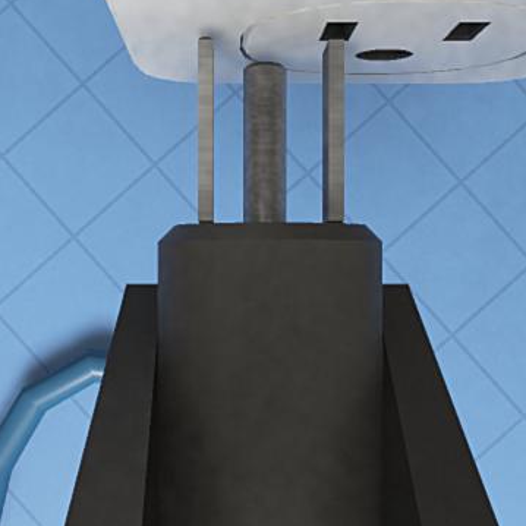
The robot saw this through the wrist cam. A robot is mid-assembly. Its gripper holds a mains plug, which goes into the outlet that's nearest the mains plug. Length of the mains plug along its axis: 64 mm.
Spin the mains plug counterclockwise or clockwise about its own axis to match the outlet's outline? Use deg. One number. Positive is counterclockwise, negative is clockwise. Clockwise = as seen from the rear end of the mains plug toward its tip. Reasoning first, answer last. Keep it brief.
Across its tip, its midline runs from [199, 53] to [334, 53]
Matched to the outlet, that would run from [199, 53] to [334, 53]
So it's rolled about 0°
Answer: 0
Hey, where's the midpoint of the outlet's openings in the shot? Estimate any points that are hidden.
[393, 43]
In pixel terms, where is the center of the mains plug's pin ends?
[267, 53]
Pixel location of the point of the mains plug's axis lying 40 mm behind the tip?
[267, 434]
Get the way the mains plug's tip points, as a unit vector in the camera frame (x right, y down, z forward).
[0.00, -1.00, 0.01]
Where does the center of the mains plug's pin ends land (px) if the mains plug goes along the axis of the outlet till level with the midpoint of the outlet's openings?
[267, 44]
